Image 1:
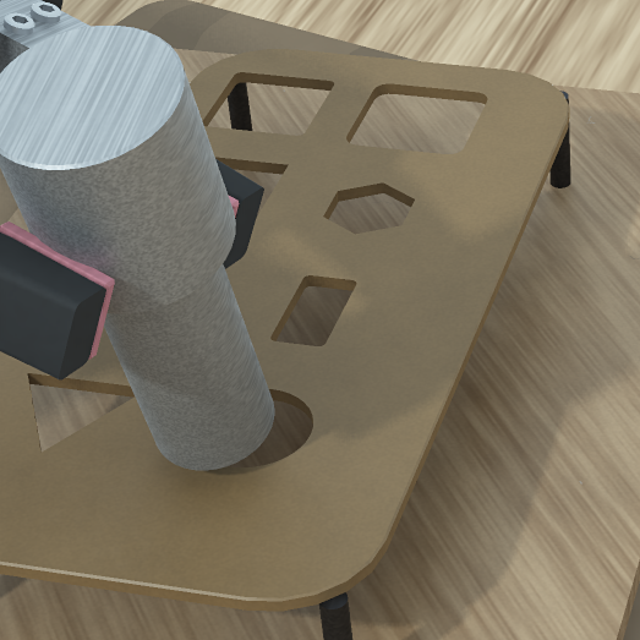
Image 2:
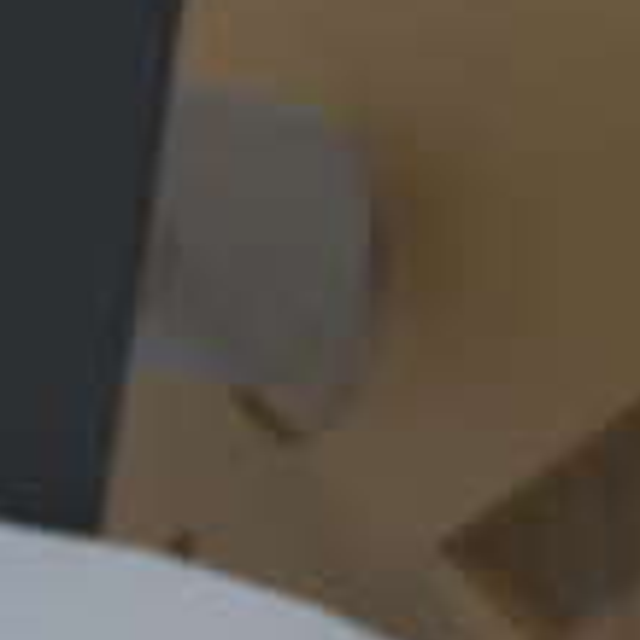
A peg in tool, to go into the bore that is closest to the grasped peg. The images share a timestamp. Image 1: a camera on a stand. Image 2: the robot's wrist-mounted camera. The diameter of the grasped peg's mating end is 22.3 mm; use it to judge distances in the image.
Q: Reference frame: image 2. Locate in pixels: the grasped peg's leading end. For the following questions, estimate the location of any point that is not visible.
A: [279, 249]
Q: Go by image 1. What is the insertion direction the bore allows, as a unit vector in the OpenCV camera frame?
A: [0.02, 0.80, 0.60]
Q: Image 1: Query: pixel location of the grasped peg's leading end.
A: [216, 427]
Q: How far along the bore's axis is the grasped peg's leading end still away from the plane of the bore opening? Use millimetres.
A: 5.0 mm
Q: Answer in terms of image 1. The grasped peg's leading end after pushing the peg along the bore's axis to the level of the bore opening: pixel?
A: [220, 448]
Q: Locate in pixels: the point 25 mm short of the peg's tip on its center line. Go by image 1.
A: [181, 340]
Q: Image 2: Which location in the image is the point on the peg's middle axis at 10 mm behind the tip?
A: [181, 227]
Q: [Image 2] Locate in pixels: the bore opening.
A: [286, 301]
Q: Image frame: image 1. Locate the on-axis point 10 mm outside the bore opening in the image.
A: [245, 385]
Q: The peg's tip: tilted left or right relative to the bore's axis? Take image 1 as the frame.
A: right
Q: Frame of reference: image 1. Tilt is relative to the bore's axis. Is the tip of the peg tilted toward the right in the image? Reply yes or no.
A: yes
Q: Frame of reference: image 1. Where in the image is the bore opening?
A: [251, 427]
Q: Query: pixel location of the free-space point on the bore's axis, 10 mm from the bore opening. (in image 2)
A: [179, 304]
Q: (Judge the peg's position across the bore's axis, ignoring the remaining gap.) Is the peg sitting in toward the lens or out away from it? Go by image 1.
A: in
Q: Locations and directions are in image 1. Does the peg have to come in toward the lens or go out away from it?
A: out
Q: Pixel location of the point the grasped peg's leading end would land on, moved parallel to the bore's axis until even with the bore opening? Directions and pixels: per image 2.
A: [332, 248]
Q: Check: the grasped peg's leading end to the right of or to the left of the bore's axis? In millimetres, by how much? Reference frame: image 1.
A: 6.1 mm left
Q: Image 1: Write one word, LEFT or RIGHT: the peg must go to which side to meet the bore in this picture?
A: RIGHT
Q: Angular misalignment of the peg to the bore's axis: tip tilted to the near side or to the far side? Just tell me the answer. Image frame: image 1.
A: far side
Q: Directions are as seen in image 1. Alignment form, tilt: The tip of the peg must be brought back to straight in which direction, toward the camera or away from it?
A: The tip must be brought back 11.6° toward the camera.
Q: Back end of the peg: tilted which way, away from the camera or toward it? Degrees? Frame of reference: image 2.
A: Toward the camera, 9.3°
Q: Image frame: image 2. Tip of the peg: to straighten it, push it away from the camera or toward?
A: Toward
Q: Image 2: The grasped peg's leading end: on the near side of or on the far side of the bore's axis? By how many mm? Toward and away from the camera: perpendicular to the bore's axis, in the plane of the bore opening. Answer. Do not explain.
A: 6.6 mm to the near side
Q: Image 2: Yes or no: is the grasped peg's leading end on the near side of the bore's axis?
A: yes
